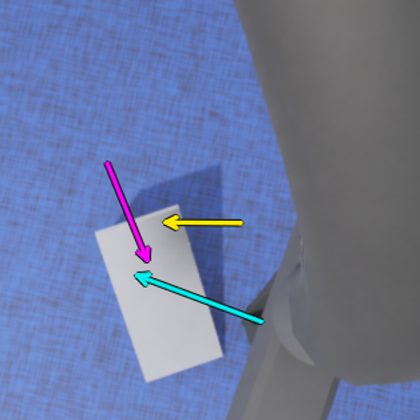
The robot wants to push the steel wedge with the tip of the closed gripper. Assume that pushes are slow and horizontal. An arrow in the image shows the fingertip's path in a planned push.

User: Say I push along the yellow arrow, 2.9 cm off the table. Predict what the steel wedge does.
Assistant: It slides, and turns counterclockwise by about 20° (seen from above).
